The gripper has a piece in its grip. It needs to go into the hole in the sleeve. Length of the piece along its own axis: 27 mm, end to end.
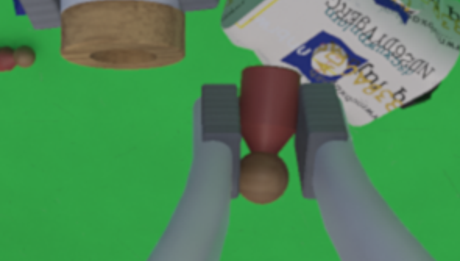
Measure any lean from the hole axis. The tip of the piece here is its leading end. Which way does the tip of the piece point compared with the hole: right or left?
Right

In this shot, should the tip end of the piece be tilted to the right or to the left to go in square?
It should be tilted to the left.

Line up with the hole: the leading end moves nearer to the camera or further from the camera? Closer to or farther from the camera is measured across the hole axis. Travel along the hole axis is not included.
nearer

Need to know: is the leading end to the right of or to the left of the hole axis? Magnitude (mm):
right, 29.1 mm

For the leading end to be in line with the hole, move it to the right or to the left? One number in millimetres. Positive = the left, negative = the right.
29.1

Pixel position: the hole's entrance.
(123, 57)

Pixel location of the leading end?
(271, 71)

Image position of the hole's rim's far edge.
(126, 64)

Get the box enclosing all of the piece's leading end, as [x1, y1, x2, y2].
[244, 64, 299, 77]

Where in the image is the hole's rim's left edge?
(89, 57)

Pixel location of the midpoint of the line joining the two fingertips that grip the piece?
(266, 115)

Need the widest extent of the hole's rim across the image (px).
68 px

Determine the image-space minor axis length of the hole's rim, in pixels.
15 px

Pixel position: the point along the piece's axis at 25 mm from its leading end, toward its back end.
(260, 194)

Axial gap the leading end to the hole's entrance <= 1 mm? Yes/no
yes

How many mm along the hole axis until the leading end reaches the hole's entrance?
0.7 mm

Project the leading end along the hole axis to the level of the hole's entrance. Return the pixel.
(271, 67)

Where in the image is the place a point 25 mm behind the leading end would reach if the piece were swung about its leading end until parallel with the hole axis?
(273, 194)
